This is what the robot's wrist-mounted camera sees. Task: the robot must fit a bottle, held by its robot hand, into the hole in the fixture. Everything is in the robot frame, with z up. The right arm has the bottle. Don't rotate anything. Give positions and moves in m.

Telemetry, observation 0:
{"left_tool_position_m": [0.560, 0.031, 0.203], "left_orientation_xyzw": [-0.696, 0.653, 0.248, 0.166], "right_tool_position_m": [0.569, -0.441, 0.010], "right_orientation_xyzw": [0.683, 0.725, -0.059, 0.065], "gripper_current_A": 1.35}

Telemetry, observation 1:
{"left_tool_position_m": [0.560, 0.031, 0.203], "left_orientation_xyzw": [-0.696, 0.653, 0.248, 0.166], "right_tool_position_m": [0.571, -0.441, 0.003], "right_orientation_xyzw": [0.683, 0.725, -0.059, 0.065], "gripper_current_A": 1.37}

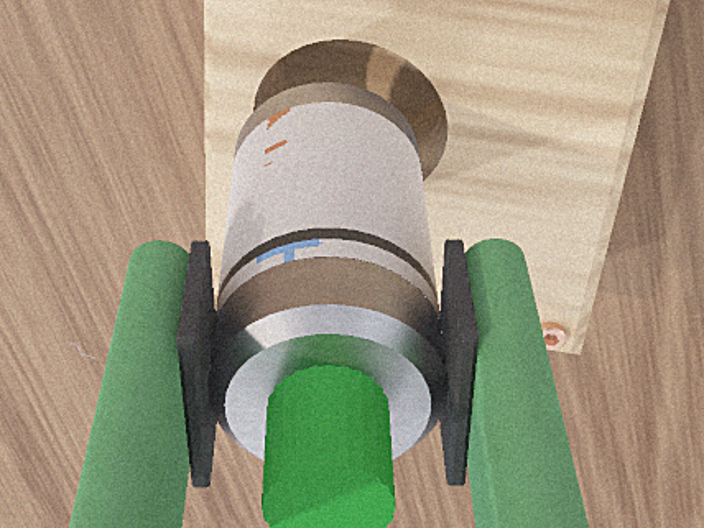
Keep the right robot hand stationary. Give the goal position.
[0.571, -0.441, 0.003]

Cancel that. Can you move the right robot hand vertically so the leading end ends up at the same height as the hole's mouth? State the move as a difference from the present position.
[0.000, 0.000, -0.003]
